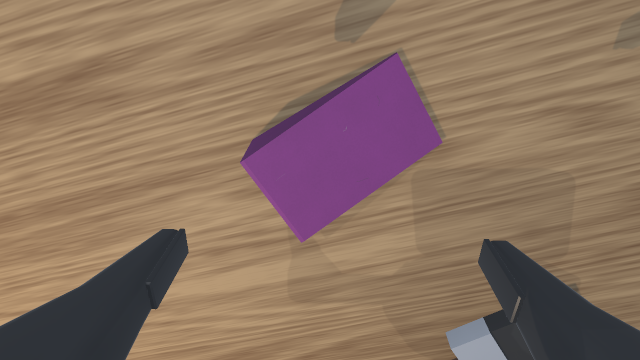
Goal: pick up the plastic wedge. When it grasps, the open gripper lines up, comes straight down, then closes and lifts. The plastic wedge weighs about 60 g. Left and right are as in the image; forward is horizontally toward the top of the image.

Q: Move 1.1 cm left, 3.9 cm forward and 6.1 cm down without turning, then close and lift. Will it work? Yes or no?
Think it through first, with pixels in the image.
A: Open fingertips: [196, 80] and [419, 87]
Their height above the table: 1.9 cm
Way in: clear.
Between the pads: nothing. They close 0.6 cm short of it.
Answer: No
